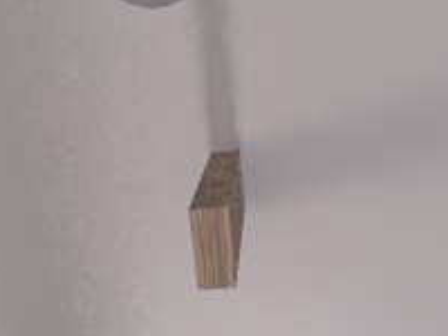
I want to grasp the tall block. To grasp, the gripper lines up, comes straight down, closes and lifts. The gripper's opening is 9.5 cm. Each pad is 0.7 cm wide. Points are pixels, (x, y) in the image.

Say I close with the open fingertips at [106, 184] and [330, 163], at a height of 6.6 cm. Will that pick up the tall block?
Yes
